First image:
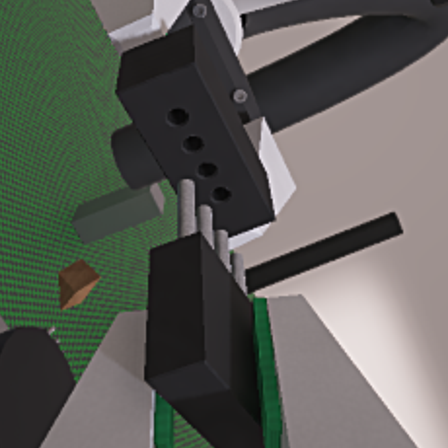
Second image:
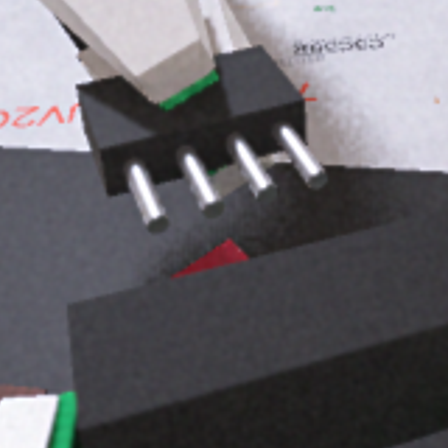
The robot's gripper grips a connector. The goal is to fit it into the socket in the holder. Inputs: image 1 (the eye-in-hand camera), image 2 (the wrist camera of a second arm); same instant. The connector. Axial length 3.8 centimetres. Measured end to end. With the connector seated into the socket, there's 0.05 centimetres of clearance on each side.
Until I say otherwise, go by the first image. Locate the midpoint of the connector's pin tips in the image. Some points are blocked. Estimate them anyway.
[211, 223]

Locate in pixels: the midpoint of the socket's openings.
[199, 158]

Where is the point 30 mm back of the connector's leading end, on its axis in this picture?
[220, 373]

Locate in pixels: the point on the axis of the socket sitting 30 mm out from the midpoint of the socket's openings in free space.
[204, 260]

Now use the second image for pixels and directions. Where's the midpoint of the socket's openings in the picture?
[287, 300]

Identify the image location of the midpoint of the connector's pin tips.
[240, 201]

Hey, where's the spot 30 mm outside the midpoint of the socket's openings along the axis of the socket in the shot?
[236, 165]

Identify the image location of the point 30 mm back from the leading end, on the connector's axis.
[185, 105]

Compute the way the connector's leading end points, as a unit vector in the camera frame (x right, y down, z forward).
[0.43, 0.40, -0.81]

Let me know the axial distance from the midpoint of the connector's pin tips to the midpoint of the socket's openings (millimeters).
20 mm

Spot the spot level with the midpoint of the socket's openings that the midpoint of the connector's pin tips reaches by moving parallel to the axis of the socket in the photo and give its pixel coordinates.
[275, 296]

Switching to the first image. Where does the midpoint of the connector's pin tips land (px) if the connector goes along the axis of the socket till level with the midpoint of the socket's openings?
[208, 160]

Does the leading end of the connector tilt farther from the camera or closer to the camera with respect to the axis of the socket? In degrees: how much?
closer, 6°

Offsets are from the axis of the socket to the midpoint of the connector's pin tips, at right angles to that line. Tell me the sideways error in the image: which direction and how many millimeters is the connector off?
Right, 2 mm

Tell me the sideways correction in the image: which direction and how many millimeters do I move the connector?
Left, 2 mm

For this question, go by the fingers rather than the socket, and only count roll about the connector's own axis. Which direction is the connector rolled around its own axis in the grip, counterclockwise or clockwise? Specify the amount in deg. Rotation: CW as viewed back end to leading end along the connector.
counterclockwise, 22°

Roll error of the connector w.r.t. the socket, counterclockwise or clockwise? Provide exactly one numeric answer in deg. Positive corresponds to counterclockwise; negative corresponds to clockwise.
+1

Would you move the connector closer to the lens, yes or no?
Yes

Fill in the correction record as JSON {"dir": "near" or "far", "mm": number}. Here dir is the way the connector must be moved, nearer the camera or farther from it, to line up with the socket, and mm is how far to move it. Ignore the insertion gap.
{"dir": "near", "mm": 1}

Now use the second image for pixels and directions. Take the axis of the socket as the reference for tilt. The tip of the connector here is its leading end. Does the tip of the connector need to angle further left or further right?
Further left

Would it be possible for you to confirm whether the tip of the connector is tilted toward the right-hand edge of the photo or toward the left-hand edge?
It is tilted toward the right-hand edge.
